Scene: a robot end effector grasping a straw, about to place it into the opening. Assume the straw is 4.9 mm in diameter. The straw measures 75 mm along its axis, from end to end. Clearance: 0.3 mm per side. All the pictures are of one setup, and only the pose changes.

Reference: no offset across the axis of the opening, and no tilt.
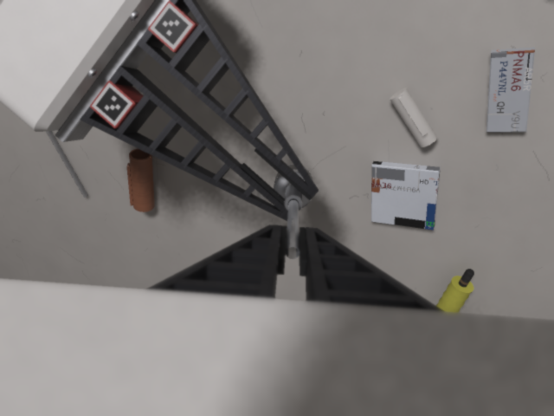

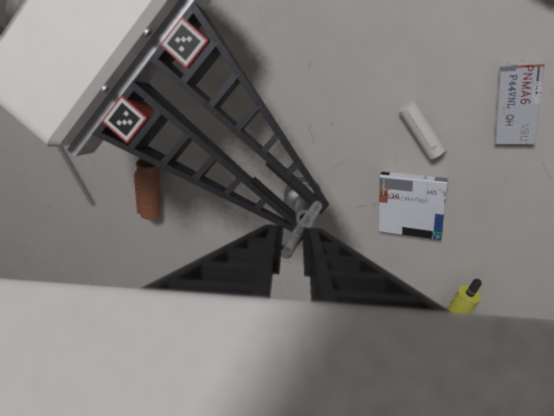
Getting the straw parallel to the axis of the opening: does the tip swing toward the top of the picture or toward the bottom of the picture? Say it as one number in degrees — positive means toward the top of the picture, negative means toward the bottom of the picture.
0

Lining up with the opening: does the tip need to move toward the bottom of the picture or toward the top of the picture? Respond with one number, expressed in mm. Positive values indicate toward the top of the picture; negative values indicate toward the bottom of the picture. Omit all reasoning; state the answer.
-7.1
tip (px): (317, 205)

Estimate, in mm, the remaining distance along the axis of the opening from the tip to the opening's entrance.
Hard to tell from nearly end-on: about 0 to 16 mm. A side view would help.

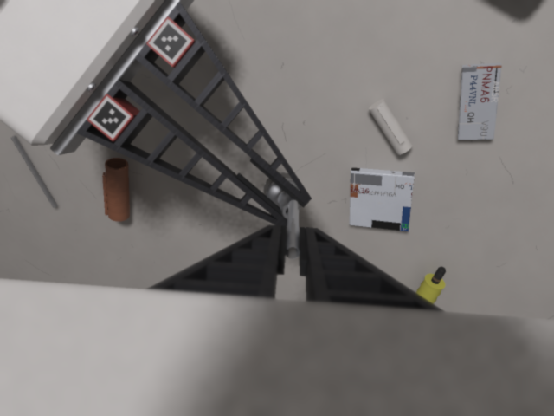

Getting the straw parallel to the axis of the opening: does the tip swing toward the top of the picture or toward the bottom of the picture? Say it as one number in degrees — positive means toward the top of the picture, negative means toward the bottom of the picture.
0

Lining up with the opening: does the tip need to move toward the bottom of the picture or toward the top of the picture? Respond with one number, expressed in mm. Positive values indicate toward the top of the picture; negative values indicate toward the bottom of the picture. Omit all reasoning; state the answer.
-6.5
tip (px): (293, 204)

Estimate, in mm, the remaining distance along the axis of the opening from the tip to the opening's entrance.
Hard to tell from nearly end-on: about 1 to 27 mm. A side view would help.
